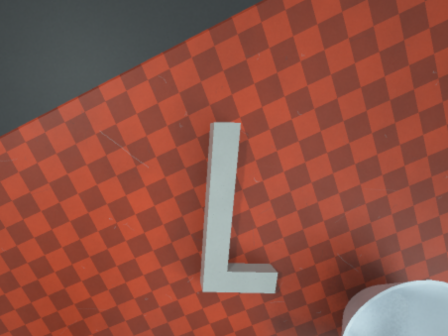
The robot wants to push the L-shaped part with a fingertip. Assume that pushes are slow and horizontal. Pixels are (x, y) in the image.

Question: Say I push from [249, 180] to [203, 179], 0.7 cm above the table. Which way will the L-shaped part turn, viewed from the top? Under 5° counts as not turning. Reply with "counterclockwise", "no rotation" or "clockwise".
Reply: counterclockwise
